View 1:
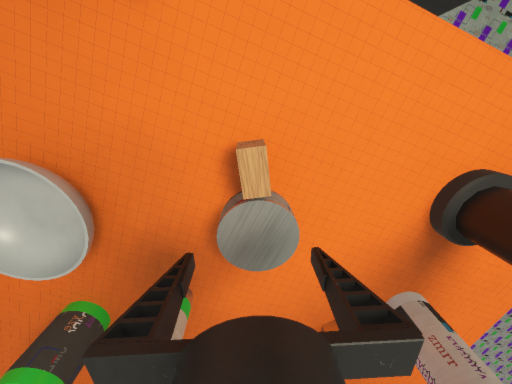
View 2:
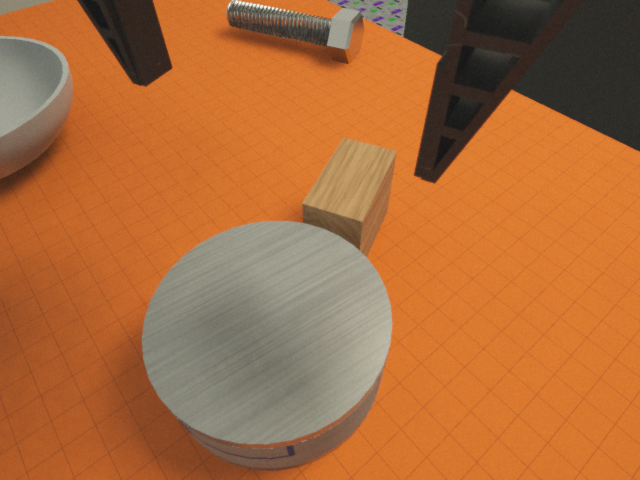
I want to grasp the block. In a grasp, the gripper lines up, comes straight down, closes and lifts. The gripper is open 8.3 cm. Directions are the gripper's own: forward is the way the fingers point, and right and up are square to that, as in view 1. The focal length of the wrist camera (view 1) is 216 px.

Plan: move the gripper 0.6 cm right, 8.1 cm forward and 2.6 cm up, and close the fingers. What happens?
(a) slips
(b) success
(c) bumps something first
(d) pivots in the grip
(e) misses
b

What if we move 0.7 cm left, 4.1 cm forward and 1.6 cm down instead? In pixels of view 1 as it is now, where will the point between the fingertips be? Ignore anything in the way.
(245, 242)

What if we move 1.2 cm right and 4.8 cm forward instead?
(264, 222)

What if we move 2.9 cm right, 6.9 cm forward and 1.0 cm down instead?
(279, 220)

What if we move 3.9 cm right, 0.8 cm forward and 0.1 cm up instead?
(304, 246)

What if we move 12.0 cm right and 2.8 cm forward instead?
(394, 229)

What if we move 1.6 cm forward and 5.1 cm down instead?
(254, 293)

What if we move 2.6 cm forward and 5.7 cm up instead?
(249, 170)
